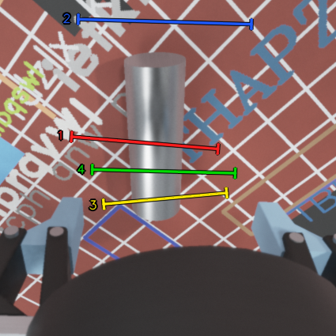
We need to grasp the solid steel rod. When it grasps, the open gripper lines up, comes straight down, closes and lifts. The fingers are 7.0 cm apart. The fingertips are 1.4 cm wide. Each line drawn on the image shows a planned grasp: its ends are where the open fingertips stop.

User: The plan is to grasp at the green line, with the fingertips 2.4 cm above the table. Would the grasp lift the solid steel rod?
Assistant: No.
